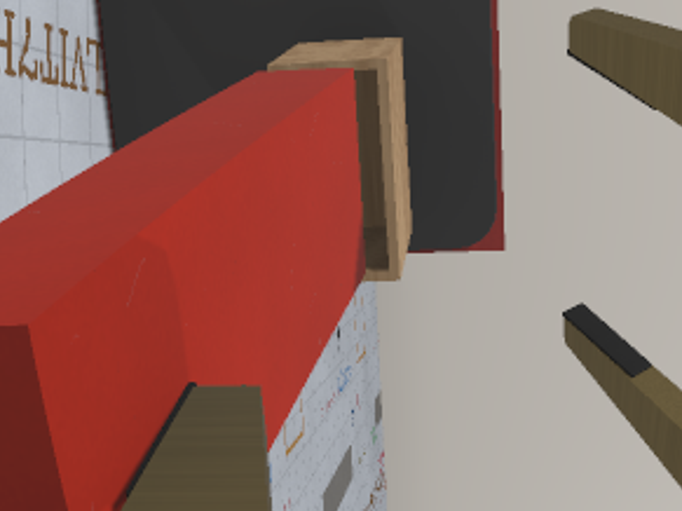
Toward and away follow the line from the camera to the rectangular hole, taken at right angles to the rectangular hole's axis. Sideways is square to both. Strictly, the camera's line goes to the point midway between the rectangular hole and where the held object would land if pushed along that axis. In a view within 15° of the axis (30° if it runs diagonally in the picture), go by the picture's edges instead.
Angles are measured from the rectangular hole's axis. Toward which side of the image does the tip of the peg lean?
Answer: Right

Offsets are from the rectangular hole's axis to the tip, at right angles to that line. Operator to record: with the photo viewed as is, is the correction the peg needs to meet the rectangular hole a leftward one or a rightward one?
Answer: Rightward

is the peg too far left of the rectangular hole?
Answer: yes

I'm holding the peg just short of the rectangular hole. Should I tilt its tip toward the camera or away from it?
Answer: Away from the camera.

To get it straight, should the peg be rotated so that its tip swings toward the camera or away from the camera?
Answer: Away from the camera

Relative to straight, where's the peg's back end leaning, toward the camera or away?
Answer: It's leaning away from the camera.
